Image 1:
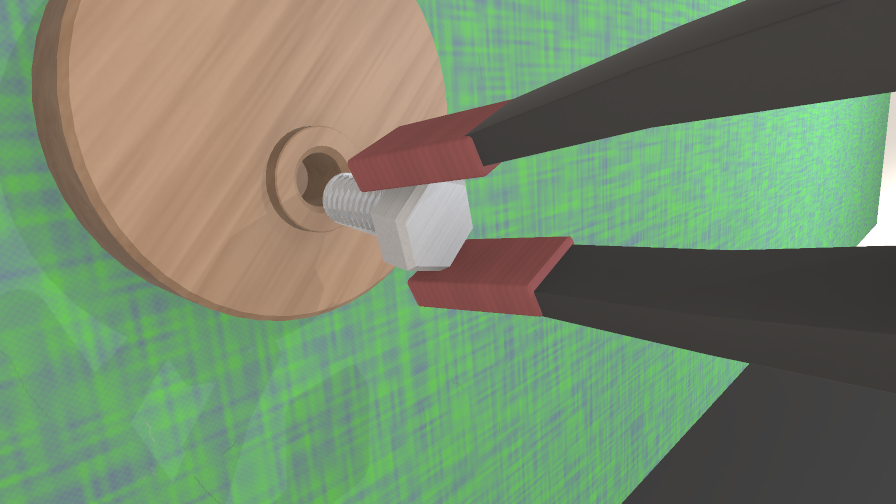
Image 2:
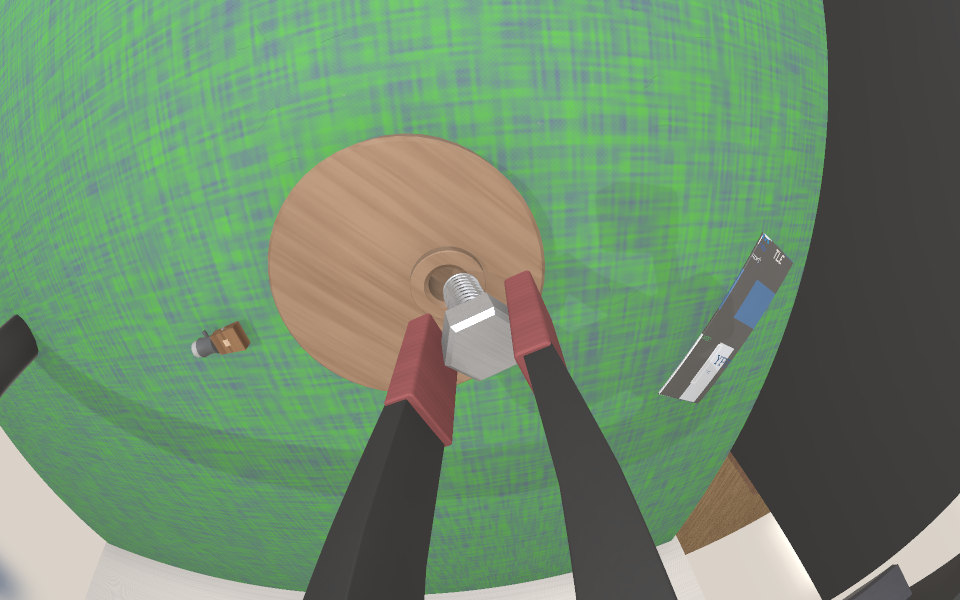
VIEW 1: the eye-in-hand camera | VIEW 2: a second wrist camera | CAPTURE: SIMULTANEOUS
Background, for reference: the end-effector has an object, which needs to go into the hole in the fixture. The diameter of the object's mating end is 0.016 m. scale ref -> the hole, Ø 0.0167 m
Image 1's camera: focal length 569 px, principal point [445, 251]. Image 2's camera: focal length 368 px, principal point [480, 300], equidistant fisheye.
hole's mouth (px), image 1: [323, 179]
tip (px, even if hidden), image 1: [343, 197]
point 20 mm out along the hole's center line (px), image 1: [364, 181]
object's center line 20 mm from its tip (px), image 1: [385, 209]
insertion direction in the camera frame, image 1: [-0.72, -0.11, 0.68]
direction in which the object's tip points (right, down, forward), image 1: [-0.71, -0.23, 0.66]
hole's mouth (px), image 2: [448, 286]
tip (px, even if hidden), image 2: [461, 289]
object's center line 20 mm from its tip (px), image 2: [472, 314]
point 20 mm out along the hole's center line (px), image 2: [450, 310]
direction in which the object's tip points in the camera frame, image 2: [-0.24, -0.47, 0.85]
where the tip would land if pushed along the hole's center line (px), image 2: [460, 282]
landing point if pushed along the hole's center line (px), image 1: [329, 196]

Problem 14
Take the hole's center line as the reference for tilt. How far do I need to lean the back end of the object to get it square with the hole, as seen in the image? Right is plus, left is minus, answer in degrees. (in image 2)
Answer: -7°

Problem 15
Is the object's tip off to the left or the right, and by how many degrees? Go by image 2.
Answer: The left, 7°

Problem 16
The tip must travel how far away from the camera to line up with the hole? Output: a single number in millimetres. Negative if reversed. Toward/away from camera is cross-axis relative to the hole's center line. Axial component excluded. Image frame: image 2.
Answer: 1.5

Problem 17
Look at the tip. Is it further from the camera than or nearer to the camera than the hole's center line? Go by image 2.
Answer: nearer

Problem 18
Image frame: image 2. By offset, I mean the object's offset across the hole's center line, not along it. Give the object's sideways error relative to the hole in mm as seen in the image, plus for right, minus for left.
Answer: +5.4 mm

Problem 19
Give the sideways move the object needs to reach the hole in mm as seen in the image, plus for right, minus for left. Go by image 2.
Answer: -5.4 mm
